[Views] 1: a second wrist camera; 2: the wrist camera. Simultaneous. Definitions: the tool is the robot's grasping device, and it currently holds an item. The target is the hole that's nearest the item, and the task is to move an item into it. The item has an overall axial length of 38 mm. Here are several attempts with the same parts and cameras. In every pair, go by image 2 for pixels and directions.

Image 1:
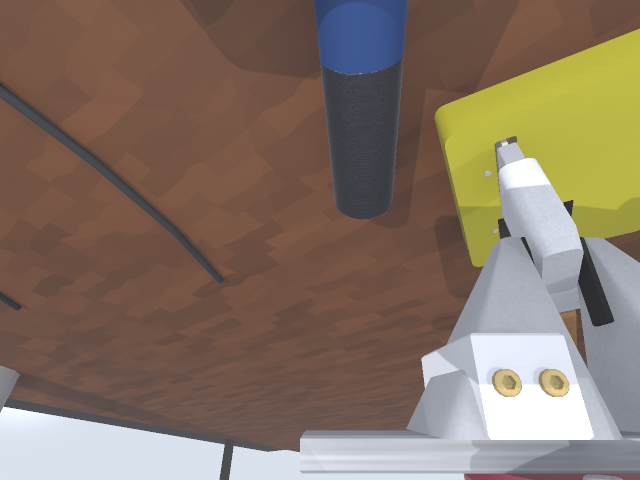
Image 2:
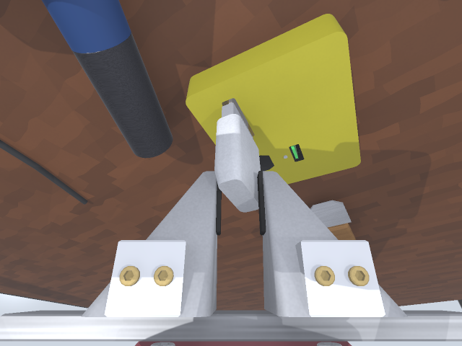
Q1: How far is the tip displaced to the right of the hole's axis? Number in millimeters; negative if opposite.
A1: -0.3
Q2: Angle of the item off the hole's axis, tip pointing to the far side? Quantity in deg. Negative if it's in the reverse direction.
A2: -0.4
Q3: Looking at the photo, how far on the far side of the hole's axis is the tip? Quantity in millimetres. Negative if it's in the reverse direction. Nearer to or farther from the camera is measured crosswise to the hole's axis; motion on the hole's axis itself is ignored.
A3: 0.1
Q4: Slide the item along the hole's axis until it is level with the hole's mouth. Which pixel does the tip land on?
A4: (238, 120)
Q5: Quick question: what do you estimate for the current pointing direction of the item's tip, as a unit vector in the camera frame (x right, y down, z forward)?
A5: [0.00, -0.78, 0.62]

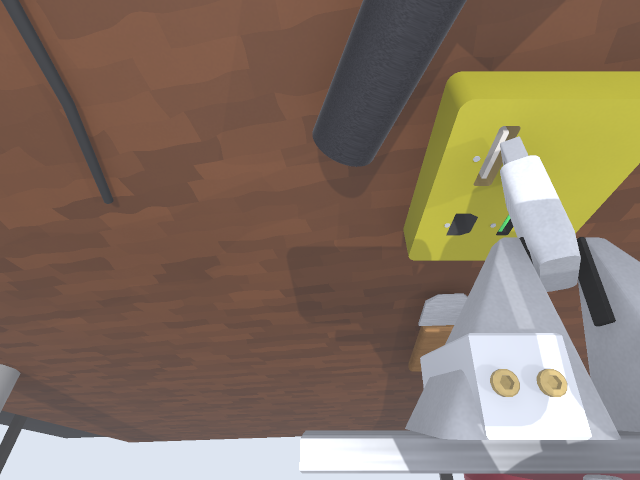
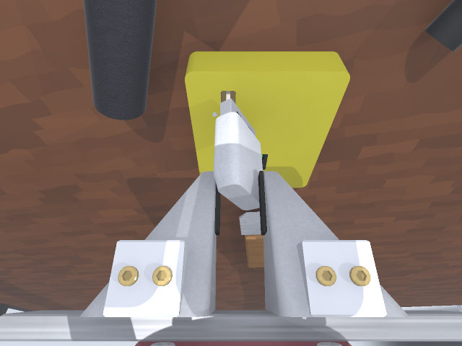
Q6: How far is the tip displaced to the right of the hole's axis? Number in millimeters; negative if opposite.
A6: 4.4
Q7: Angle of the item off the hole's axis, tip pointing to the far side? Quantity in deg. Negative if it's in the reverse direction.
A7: -6.2
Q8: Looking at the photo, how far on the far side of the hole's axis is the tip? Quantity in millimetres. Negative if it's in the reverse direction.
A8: -0.2
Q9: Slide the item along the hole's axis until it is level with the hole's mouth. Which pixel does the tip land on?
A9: (238, 113)
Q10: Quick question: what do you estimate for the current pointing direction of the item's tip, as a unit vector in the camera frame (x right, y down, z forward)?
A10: [-0.01, -0.85, 0.53]

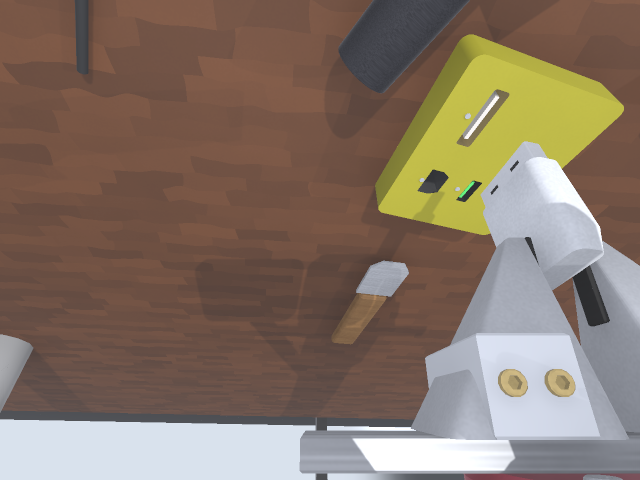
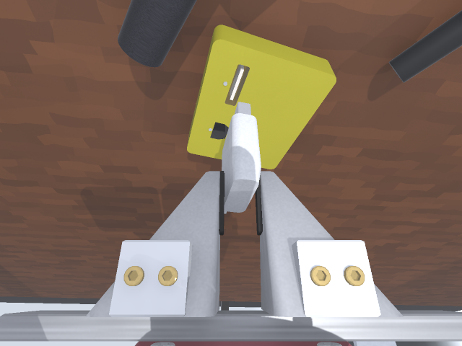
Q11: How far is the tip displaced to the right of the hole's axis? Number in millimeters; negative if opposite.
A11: 0.2
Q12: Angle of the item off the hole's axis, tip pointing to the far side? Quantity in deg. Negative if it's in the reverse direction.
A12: -0.1
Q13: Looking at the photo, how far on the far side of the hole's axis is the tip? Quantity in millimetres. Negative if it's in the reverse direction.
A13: 0.3
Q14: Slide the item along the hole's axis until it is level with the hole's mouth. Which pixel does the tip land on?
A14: (236, 87)
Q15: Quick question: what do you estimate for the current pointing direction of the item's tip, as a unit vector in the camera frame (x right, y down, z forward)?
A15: [0.00, -0.78, 0.62]

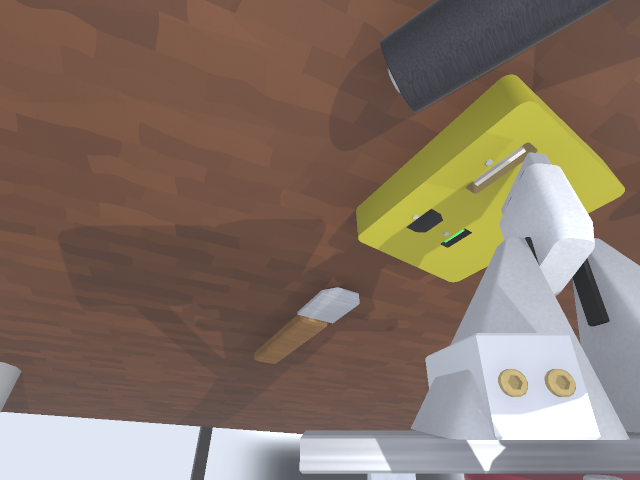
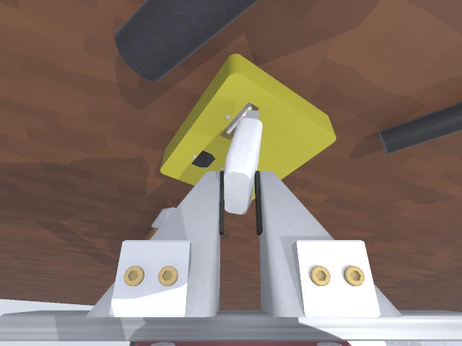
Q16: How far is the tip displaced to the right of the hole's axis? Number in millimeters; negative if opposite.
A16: 5.6
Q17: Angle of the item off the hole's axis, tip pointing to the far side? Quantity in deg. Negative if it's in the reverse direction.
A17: 9.9
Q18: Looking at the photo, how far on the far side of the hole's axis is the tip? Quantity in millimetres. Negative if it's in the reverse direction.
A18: 1.5
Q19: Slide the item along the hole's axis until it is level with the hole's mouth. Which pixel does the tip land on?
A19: (250, 124)
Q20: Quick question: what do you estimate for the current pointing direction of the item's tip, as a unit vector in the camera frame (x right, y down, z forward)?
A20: [0.20, -0.66, 0.72]
